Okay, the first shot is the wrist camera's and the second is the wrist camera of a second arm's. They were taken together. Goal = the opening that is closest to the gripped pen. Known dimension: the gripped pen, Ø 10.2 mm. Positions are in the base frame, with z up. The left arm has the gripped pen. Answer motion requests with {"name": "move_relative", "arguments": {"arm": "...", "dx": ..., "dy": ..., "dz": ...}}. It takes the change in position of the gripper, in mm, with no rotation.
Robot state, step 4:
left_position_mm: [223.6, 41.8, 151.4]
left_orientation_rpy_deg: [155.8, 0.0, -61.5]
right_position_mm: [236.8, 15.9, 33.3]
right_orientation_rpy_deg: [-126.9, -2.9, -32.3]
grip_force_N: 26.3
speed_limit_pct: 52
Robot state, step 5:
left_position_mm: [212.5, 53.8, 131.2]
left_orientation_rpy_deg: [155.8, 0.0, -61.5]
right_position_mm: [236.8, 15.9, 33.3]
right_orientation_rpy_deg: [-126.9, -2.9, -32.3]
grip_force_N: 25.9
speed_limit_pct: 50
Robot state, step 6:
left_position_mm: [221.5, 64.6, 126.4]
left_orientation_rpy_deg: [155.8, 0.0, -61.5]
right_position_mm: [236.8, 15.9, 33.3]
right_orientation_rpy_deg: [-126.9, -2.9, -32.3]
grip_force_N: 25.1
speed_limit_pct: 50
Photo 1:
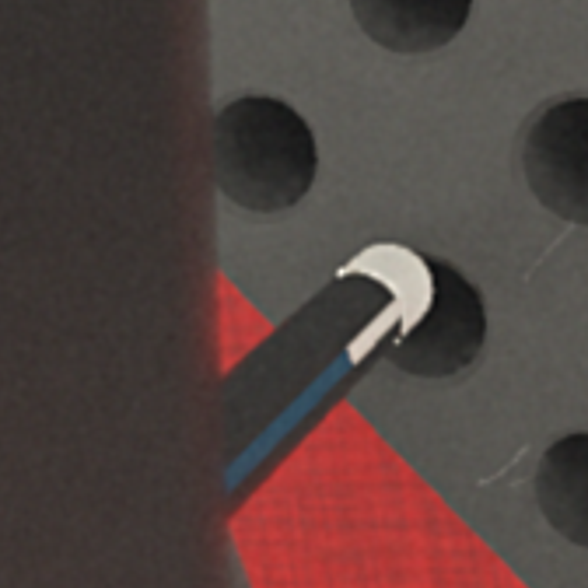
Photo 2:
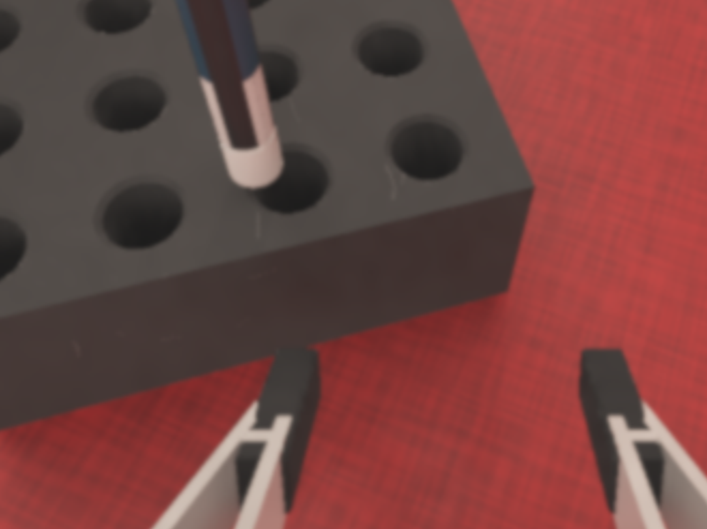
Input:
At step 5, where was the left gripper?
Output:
[212.5, 53.8, 131.2]
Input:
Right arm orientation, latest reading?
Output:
[-126.9, -2.9, -32.3]
